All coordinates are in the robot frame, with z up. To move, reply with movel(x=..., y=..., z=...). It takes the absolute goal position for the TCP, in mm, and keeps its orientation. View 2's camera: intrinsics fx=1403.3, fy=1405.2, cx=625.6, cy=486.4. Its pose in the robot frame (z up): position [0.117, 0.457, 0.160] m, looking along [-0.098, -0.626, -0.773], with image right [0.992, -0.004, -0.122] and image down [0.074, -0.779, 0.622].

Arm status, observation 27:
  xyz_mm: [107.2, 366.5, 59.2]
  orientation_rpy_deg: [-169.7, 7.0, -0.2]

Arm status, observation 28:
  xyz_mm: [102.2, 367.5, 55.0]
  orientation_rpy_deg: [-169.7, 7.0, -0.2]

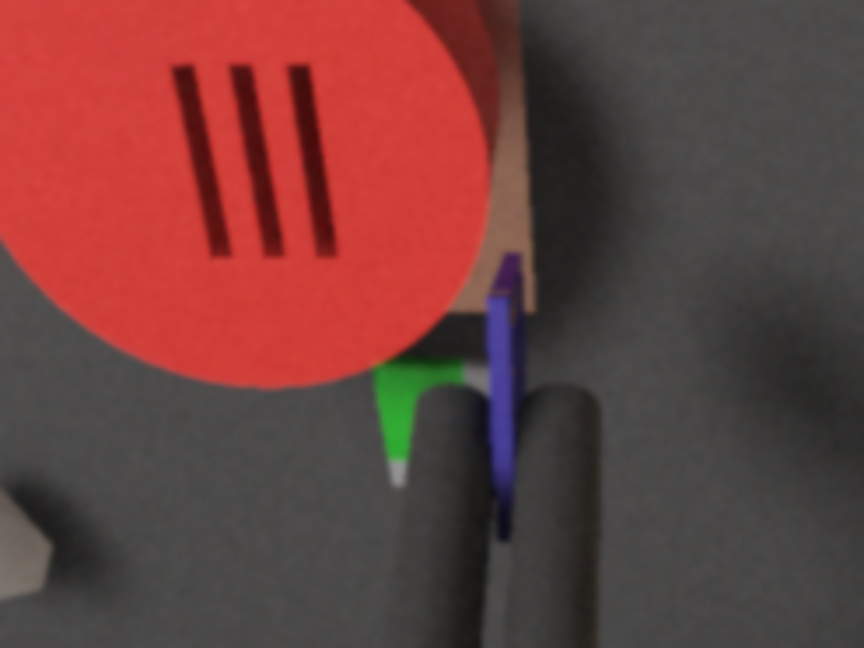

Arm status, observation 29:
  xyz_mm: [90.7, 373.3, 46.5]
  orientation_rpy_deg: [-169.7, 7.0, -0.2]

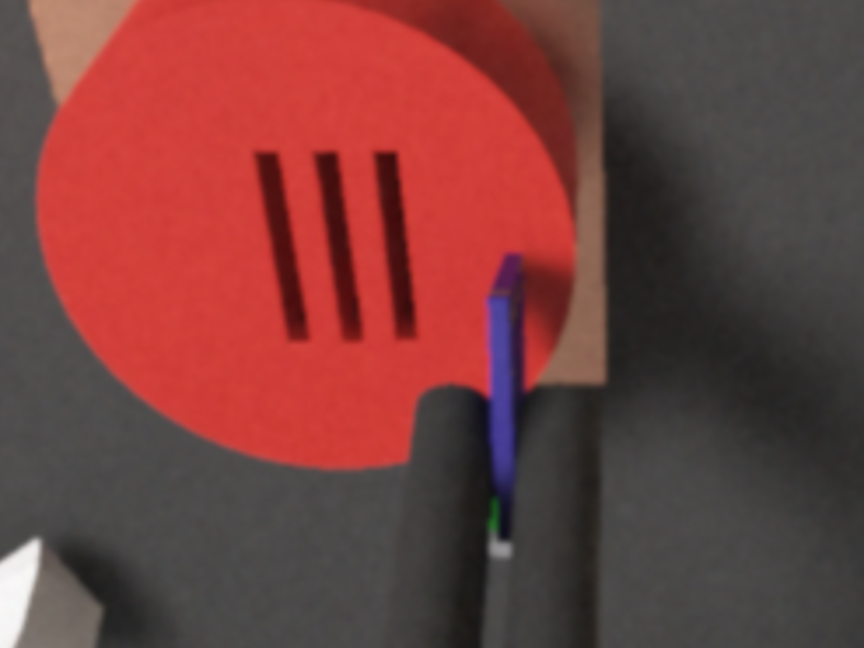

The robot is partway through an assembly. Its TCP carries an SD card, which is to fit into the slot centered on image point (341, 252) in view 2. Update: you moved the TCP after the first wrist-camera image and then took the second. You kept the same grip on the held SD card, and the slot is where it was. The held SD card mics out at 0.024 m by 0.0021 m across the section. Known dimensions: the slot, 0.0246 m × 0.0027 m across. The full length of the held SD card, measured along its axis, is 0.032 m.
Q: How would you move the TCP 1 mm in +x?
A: movel(x=91.7, y=373.3, z=46.5)
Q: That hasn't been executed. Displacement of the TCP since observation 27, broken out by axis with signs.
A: [-16.5, 6.8, -12.7]
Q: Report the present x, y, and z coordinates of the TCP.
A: [90.7, 373.3, 46.5]
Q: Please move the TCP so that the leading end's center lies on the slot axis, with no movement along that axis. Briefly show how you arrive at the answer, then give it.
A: Now at [90.7, 373.3, 46.5]
Move by [-19.5, 11.2, 2.6]
x: 90.7 - 19.5 = 71.2
y: 373.3 + 11.2 = 384.5
z: 46.5 + 2.6 = 49.1
=> movel(x=71.2, y=384.5, z=49.1)
